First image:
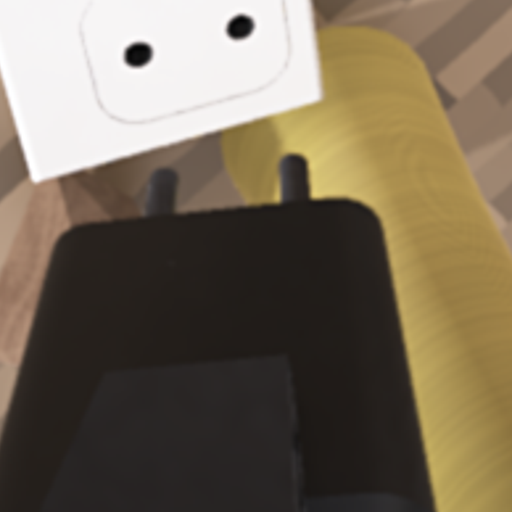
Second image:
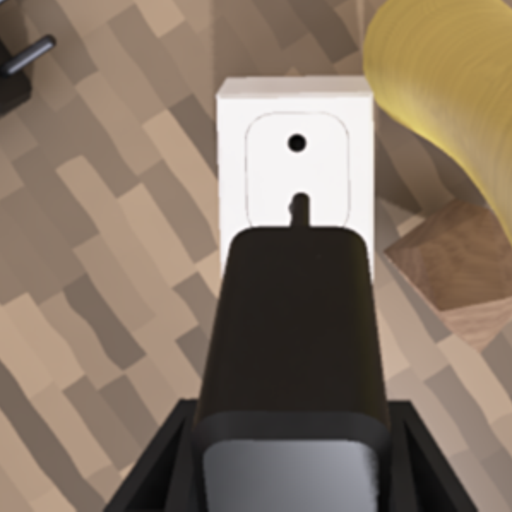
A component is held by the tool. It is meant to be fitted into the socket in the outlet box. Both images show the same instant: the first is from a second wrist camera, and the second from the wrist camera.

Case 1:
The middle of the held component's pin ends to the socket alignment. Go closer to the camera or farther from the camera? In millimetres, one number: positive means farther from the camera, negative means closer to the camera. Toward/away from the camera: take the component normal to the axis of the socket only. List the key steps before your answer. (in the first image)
The first image: tip at (228, 169), socket at (189, 41)
The second image: tip at (301, 233), socket at (297, 175)
Let g be the gap along the axis, d the offset away from the first image's camera, and s the offset to the right in the first image
s ≈ -0.4 mm
In the first image it looks 19.1 mm out along the axis: 0.56 g + 0.83 d = 19.1
In the second image it looks 1.2 mm across the axis (right is positive): 0.99 d - 0.13 s = 1.2
Solving: g = 32.4 mm, d = 1.2 mm
=> -1.2
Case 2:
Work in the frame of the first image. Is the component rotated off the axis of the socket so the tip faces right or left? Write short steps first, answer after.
Tip at (228, 169)
20 mm back along its center line: (224, 286)
If it were straight, that would be at (265, 281)
The difference has a component of 40.0 px left
At about 8.22 px/mm, that's 40.0 / 8.22 = 4.9 mm
Its rear end leans asin(4.9 / 20) = 14° that way, so its tip points right
=> right
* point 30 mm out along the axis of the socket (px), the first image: (226, 152)
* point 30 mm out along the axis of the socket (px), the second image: (296, 227)
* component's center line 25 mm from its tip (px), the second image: (299, 333)
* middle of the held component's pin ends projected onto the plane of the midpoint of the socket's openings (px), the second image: (301, 176)
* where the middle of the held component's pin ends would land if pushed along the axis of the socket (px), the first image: (189, 47)
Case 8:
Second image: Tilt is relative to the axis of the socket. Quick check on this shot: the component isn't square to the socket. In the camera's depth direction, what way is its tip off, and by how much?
Toward the camera, 14°
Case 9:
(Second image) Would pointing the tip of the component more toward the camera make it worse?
Yes
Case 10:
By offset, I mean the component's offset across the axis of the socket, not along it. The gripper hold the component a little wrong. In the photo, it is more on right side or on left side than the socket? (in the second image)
Right side
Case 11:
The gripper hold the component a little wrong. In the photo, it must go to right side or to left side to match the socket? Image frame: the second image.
Left side
